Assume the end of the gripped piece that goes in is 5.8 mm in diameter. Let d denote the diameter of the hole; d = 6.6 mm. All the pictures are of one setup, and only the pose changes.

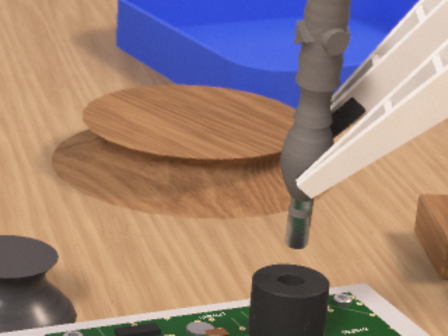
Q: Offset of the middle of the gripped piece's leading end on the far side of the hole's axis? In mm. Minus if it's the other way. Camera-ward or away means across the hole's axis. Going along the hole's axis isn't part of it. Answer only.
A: 2.9
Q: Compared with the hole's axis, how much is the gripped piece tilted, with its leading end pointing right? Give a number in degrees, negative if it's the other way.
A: -2
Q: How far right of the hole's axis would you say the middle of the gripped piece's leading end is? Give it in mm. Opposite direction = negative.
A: 0.4
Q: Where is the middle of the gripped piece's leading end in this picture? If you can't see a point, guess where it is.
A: [296, 242]

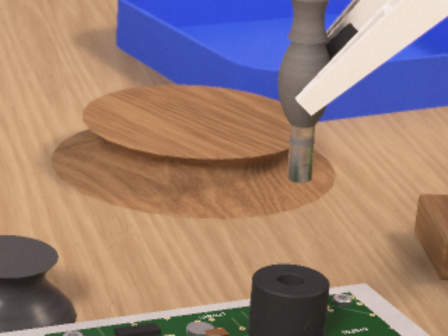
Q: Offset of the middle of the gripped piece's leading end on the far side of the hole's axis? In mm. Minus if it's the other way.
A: 0.0
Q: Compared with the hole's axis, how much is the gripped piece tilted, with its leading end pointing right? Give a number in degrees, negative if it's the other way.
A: 2
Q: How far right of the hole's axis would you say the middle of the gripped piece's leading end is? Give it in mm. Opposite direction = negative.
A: -0.2
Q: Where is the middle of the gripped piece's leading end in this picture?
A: [299, 178]

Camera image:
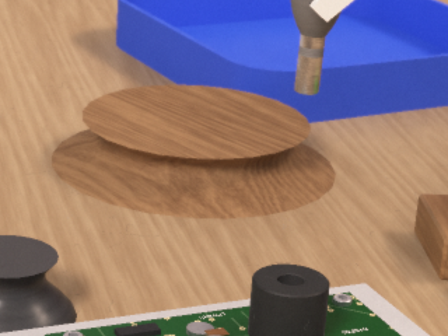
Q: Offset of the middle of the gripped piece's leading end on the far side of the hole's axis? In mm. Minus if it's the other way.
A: 2.7
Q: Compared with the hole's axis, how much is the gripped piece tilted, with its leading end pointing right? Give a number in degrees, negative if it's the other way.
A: -1
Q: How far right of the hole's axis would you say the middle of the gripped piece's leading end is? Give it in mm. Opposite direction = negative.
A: -0.6
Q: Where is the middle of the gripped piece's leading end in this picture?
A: [306, 90]
